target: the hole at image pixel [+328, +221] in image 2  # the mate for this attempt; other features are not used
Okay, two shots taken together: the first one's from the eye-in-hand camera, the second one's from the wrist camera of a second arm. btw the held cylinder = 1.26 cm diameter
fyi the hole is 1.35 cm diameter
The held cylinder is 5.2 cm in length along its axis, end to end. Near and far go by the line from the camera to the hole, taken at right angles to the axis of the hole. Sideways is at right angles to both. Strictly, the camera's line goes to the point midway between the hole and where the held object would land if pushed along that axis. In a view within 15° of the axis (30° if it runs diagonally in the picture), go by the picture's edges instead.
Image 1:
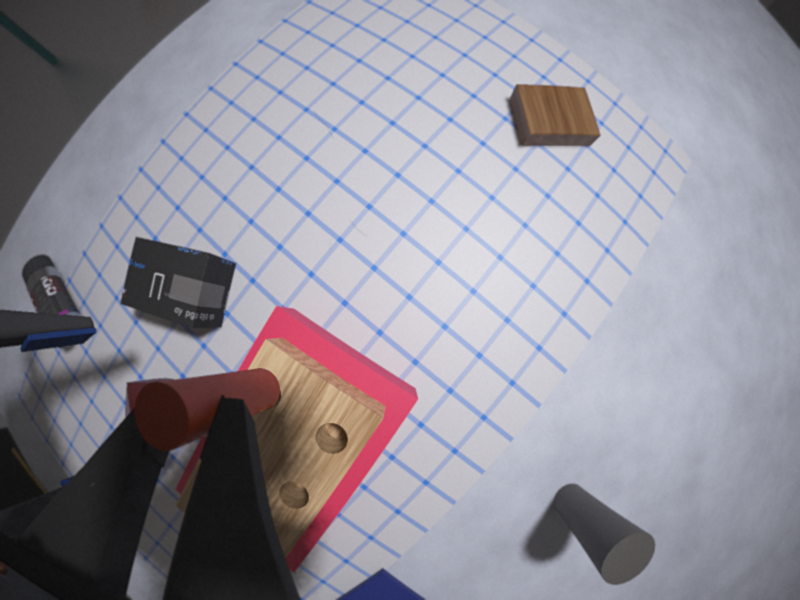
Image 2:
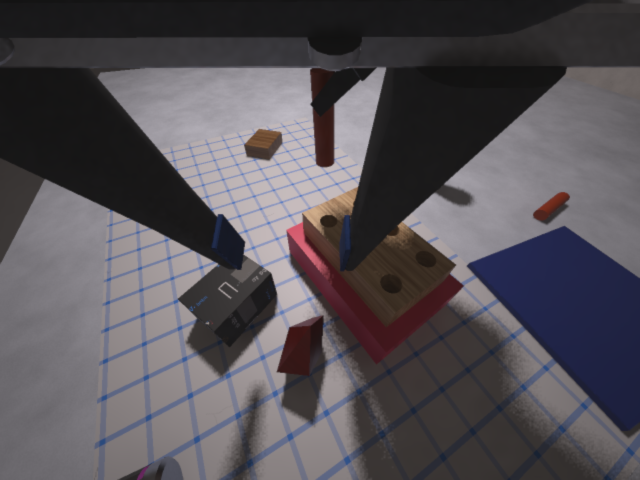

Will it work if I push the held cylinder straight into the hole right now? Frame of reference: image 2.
Not yet. Swing the held cylinder's back end 3 degrees right, pivoting on its leading end. Move the held cylinder 4.1 mm right and 15.6 mm to the near side. Then guide it straight in.
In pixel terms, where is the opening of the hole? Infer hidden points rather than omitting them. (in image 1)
[265, 393]
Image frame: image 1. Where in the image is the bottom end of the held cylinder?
[260, 388]
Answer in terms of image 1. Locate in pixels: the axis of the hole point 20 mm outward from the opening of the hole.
[247, 402]
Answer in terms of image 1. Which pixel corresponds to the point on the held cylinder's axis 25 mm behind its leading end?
[224, 399]
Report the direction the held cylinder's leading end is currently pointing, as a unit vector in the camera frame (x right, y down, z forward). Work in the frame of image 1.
[0.00, 0.12, 0.99]
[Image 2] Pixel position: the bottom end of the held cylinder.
[325, 162]
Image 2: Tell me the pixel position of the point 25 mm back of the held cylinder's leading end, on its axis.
[324, 124]
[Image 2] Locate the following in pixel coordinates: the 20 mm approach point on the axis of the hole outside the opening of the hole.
[329, 200]
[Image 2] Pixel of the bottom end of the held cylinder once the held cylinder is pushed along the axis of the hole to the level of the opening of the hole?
[324, 206]
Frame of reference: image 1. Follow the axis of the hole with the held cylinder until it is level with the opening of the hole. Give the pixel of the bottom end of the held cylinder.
[295, 373]
